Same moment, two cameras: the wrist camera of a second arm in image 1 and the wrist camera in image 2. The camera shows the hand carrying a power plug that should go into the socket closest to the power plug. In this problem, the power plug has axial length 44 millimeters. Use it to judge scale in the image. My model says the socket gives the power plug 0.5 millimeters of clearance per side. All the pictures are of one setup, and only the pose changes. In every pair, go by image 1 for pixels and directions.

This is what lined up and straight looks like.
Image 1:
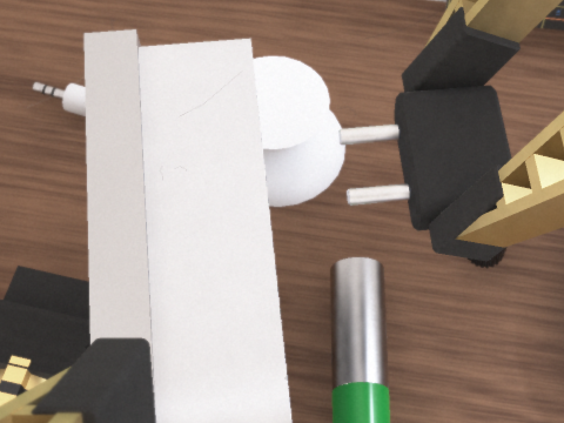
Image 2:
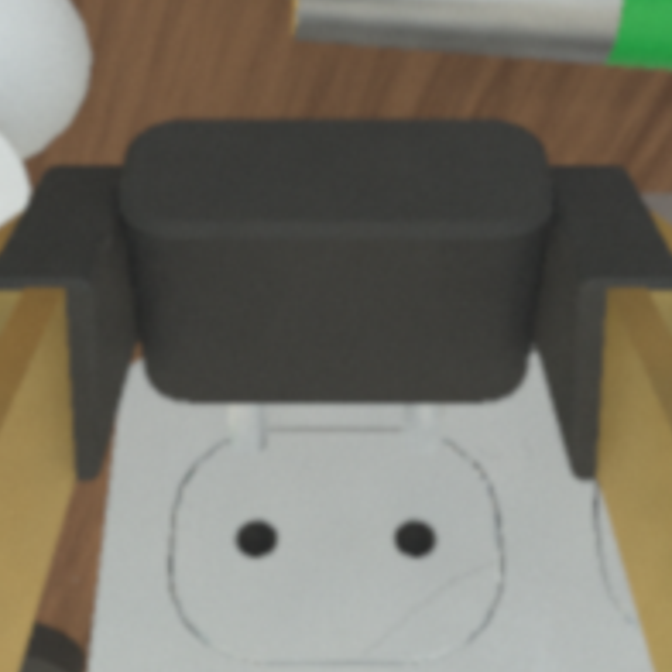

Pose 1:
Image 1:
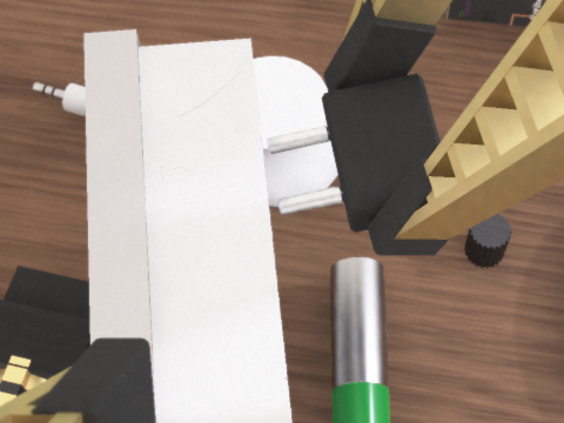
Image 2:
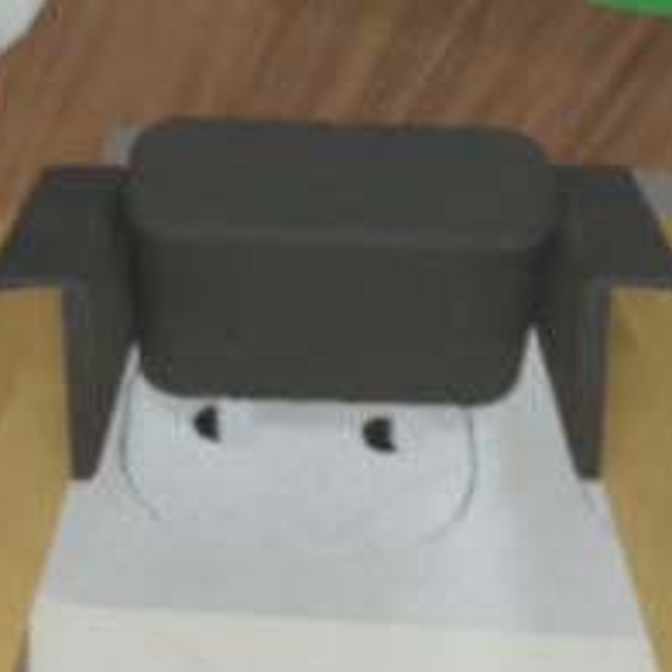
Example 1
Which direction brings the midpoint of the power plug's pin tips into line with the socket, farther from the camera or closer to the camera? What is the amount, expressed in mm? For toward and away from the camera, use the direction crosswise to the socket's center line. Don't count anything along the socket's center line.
3 mm farther
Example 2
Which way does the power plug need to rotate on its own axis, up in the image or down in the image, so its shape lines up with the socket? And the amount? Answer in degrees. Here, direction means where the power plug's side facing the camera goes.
0.0°
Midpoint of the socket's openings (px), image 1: (265, 173)
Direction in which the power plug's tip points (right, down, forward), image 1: [-0.98, 0.21, -0.02]
